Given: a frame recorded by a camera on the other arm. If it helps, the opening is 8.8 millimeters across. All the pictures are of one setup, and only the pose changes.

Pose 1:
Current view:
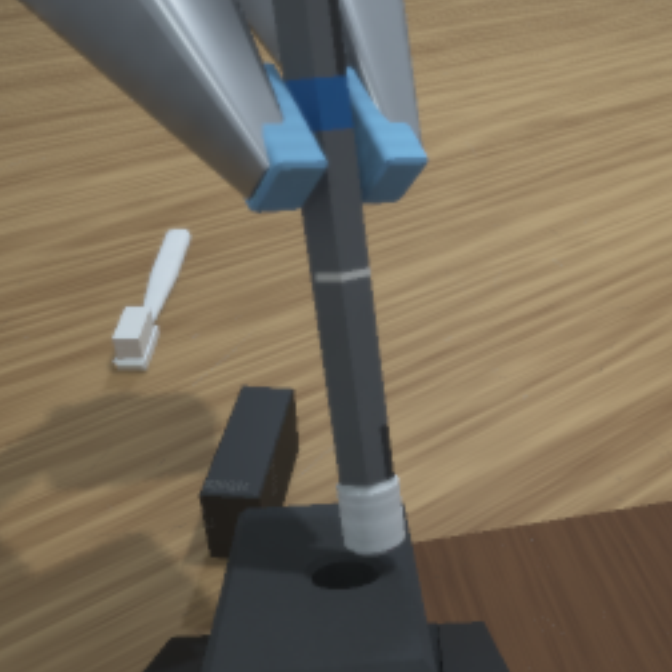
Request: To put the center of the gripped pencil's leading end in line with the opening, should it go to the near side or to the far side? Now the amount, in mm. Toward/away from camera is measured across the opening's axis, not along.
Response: near side, 0.2 mm
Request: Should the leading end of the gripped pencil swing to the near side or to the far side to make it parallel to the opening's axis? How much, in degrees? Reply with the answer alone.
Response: near side, 1°
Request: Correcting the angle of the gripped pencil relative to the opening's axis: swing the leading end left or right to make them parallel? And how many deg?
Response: left, 5°
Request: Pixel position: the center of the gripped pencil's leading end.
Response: (375, 545)
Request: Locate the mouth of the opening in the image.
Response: (344, 570)
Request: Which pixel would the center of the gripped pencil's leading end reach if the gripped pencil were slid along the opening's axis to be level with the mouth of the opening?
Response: (376, 567)

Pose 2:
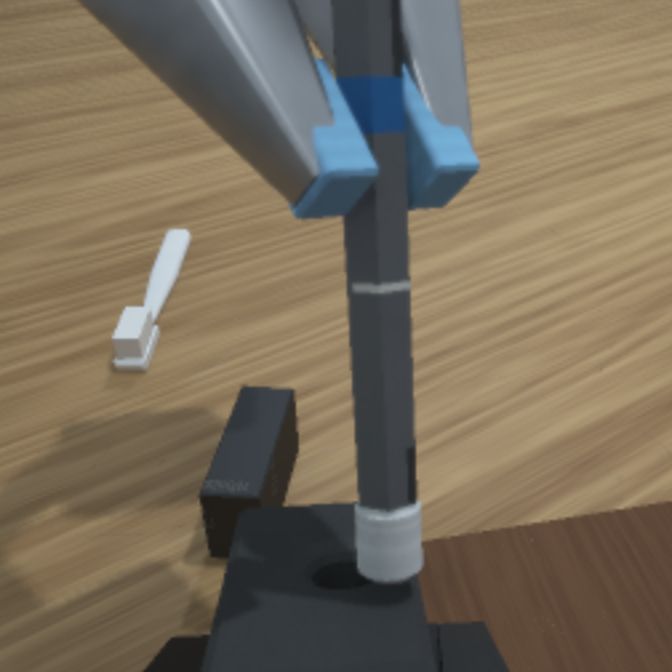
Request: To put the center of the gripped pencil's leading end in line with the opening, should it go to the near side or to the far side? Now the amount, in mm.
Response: far side, 6.9 mm
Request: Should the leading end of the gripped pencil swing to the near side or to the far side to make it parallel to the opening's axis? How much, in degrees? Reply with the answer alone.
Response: near side, 1°
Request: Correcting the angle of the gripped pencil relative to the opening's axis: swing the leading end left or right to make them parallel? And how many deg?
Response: 0°
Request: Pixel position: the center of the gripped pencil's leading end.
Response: (390, 572)
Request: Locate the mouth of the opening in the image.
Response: (344, 570)
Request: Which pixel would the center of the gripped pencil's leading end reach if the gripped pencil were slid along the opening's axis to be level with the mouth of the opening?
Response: (391, 592)

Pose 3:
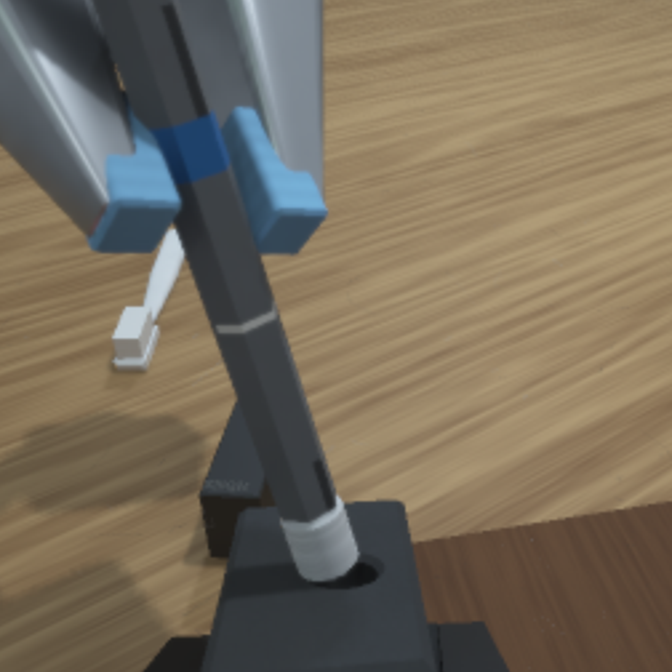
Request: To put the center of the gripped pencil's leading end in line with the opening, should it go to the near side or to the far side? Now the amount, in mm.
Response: far side, 0.6 mm
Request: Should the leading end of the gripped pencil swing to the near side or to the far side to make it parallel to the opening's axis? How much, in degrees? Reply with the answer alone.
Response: near side, 10°
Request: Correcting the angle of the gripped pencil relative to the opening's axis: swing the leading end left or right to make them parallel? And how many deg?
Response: left, 12°
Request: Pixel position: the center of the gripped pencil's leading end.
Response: (330, 566)
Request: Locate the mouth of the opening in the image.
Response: (344, 570)
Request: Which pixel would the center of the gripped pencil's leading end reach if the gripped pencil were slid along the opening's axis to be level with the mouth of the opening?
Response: (330, 573)

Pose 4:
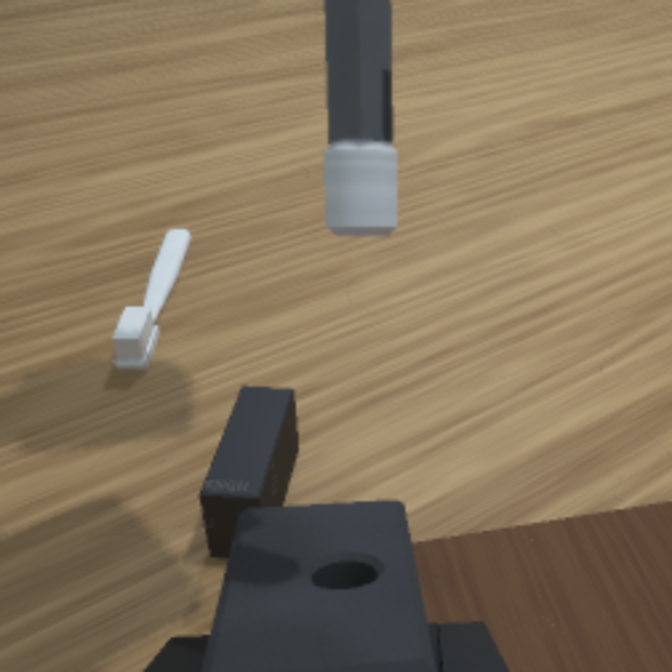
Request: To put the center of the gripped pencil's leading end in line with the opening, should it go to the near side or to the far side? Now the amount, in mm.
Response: far side, 5.5 mm
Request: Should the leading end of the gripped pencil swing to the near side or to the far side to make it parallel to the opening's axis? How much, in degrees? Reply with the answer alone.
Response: far side, 5°
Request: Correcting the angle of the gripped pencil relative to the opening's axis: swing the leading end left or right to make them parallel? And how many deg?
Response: right, 1°
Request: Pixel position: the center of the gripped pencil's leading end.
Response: (362, 235)
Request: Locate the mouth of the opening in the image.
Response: (344, 570)
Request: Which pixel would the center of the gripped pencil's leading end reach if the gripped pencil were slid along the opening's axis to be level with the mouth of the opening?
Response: (376, 587)

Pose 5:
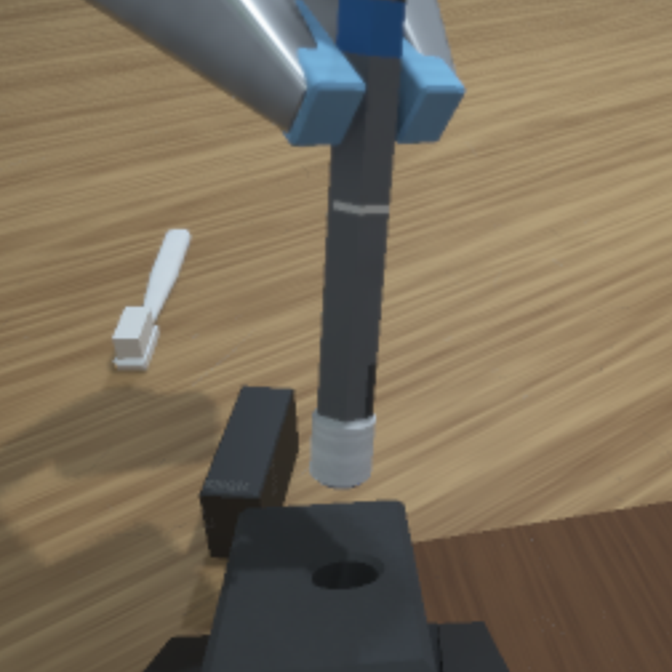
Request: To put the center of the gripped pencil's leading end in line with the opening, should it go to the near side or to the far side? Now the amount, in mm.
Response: near side, 3.4 mm
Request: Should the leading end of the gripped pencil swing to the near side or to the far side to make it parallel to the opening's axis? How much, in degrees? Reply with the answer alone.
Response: near side, 8°
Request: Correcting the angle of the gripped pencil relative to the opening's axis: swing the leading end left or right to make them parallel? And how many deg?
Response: right, 6°
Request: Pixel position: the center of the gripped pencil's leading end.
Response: (340, 478)
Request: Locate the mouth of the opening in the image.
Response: (344, 570)
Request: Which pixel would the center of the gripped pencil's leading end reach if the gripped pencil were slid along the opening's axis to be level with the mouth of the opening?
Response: (344, 558)

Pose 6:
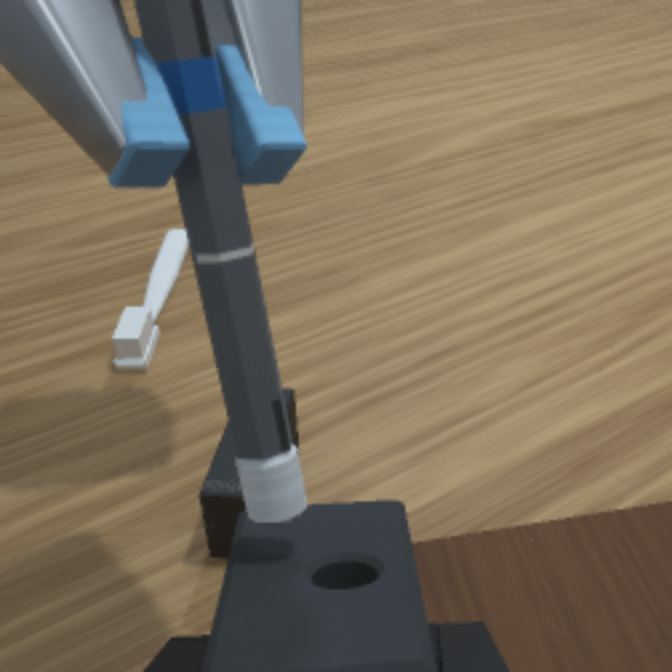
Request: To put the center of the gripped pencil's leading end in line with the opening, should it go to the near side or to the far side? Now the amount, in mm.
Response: near side, 7.0 mm
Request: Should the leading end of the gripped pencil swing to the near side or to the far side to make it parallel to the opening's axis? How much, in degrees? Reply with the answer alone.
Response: near side, 4°
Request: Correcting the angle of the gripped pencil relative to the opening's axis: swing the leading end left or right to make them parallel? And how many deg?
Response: left, 7°
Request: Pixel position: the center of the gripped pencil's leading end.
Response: (279, 514)
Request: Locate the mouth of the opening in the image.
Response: (344, 570)
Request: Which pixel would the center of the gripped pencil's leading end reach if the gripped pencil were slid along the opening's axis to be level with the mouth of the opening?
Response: (281, 552)

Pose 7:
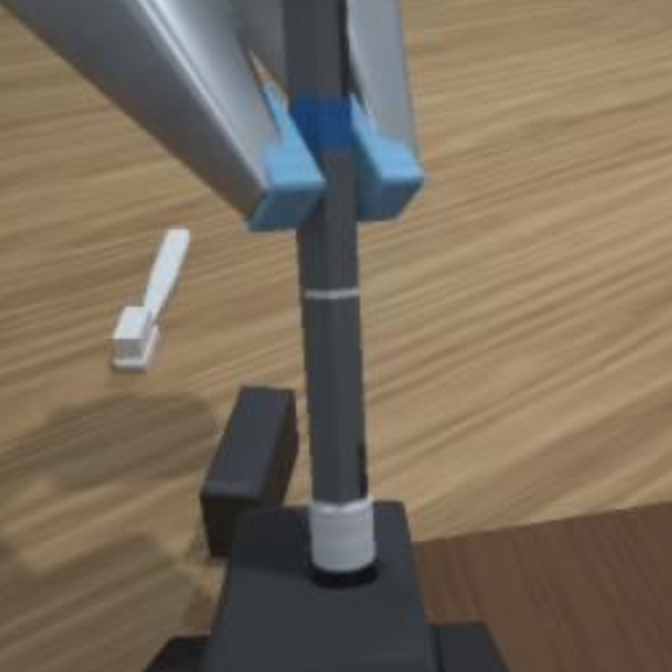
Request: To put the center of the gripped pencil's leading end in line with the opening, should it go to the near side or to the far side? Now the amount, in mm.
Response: 0.0 mm
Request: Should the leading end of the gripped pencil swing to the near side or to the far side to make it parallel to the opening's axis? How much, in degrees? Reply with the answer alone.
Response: 0°
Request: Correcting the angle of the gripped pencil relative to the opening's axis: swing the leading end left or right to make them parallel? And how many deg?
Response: 0°
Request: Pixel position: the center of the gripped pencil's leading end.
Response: (344, 563)
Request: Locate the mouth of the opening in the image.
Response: (344, 570)
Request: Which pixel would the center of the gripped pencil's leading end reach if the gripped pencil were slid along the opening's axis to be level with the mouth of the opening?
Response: (344, 570)

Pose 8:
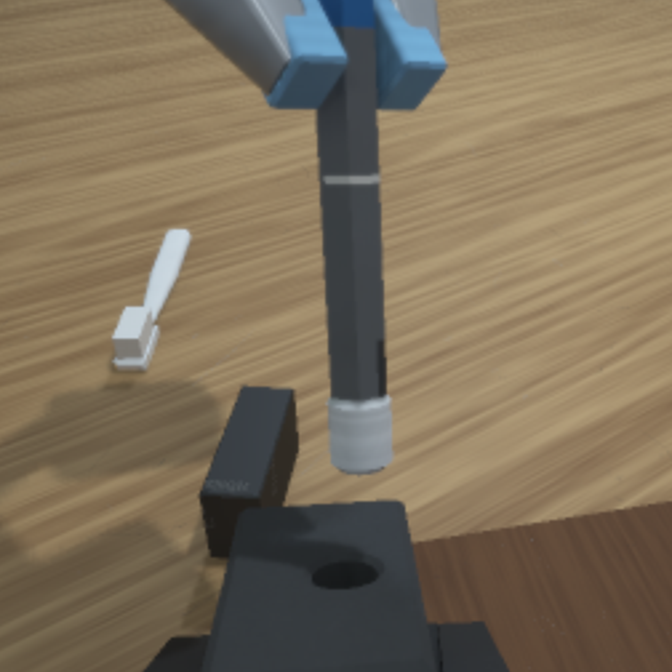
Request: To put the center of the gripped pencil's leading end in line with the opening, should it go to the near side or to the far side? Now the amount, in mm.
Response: near side, 1.7 mm
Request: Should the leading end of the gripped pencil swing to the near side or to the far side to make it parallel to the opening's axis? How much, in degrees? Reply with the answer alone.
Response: 0°
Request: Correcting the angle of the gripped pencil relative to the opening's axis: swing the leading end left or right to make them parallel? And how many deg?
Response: 0°
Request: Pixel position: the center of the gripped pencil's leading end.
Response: (362, 466)
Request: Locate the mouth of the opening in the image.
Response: (344, 570)
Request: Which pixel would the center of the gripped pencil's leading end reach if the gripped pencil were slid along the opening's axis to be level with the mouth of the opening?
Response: (366, 562)
